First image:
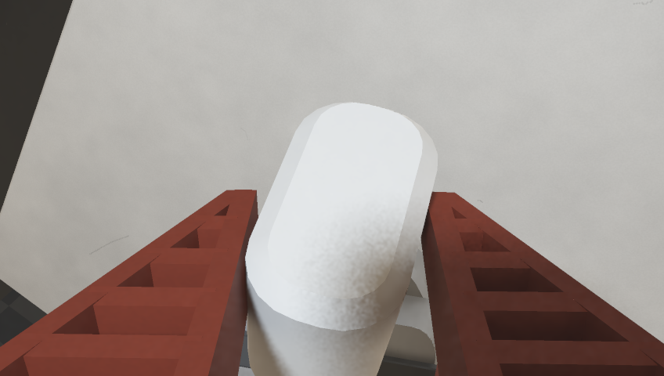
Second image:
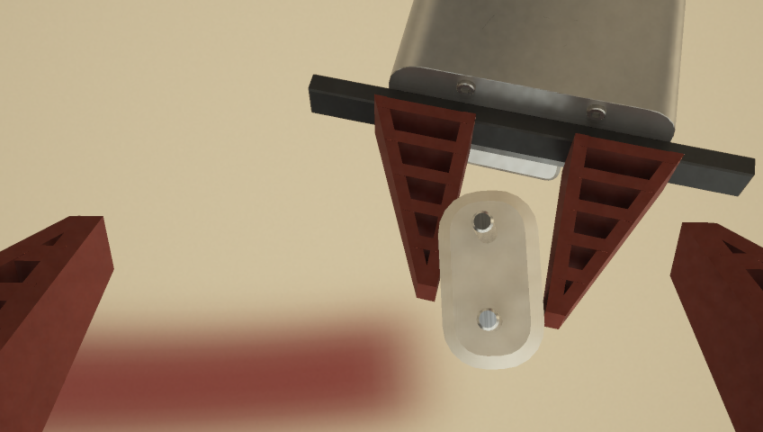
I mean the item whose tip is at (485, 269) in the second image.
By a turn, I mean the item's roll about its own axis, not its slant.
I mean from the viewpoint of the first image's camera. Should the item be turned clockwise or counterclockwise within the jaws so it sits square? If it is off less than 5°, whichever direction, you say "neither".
counterclockwise

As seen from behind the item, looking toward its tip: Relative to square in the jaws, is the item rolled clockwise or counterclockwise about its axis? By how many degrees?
clockwise, 15°

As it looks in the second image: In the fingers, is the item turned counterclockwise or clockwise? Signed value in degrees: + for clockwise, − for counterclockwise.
-15

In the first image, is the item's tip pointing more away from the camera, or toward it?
away
